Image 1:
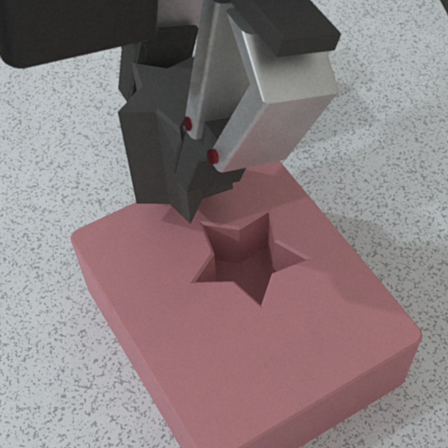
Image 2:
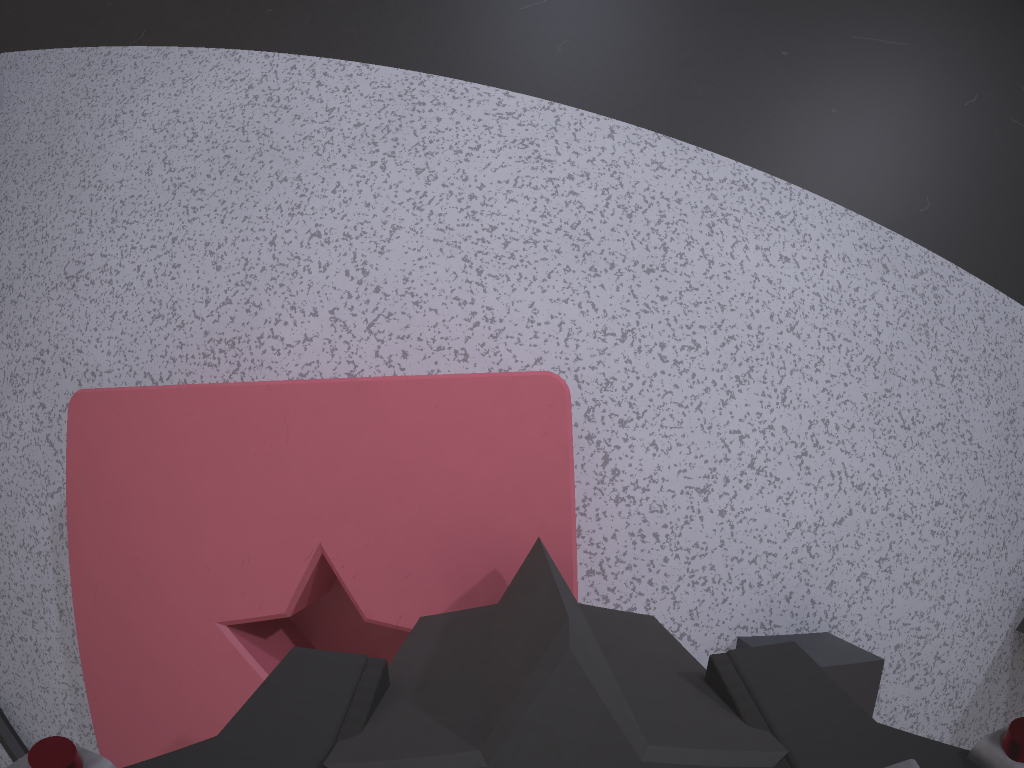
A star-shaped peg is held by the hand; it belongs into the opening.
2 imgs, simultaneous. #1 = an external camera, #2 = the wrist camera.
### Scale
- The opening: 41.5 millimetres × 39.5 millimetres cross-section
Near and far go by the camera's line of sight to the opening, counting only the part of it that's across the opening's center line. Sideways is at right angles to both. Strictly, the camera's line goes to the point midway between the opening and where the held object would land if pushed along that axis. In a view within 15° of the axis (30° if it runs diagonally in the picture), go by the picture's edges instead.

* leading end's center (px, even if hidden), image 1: (182, 185)
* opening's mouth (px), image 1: (246, 254)
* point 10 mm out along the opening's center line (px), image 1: (246, 238)
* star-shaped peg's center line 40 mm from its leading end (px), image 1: (173, 109)
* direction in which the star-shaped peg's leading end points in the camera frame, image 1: [-0.01, 0.54, 0.84]
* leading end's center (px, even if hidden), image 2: (537, 652)
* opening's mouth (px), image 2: (329, 671)
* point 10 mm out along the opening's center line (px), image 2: (310, 691)
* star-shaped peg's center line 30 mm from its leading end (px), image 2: (547, 737)
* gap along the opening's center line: 6 mm
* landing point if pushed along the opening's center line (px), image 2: (535, 642)
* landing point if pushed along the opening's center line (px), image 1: (183, 194)

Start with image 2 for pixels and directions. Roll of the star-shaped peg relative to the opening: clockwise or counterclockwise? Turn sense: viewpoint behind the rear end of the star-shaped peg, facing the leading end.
clockwise

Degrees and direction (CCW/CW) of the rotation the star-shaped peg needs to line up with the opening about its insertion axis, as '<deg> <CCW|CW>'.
2 CCW

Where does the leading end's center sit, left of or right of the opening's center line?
right

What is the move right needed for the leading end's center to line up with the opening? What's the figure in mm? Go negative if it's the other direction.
-30

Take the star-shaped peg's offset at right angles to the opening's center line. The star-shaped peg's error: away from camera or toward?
Toward the camera.

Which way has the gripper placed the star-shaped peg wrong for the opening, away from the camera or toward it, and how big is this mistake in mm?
Toward the camera, 21 mm.

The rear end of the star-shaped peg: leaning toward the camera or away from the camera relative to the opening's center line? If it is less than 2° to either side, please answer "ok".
ok

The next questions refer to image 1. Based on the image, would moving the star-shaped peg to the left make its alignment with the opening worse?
Yes
